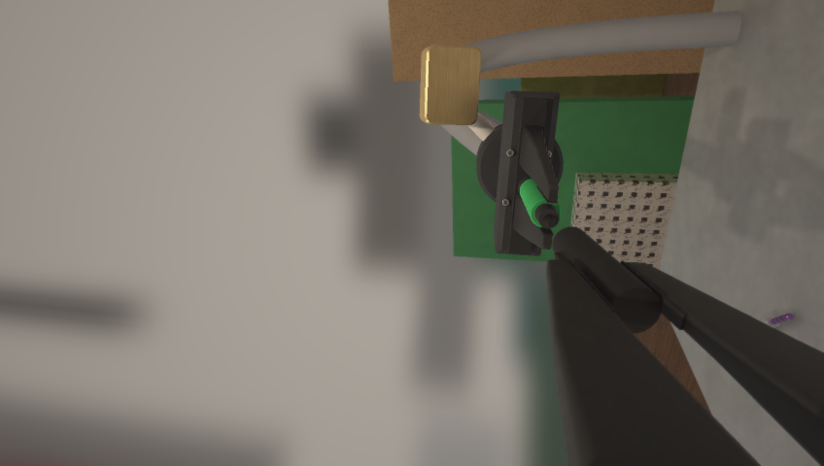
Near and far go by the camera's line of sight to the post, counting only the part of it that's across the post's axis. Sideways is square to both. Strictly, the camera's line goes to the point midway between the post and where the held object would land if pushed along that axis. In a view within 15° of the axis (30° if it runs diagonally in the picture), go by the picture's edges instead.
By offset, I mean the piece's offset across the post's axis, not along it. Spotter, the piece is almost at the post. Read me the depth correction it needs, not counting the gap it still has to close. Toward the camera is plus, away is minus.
+2.5 mm

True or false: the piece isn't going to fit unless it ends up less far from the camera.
True

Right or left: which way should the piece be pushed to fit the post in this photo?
It should be pushed to the left.

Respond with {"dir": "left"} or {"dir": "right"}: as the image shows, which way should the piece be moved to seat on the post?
{"dir": "left"}

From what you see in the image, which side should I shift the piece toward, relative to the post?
The left

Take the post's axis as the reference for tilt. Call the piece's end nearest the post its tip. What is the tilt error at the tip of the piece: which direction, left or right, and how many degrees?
Left, 5°

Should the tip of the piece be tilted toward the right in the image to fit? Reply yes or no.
yes

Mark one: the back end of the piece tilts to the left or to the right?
right

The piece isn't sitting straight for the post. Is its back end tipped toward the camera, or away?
Away

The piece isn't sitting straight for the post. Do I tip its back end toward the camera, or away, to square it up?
Toward

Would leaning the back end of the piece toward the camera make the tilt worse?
No
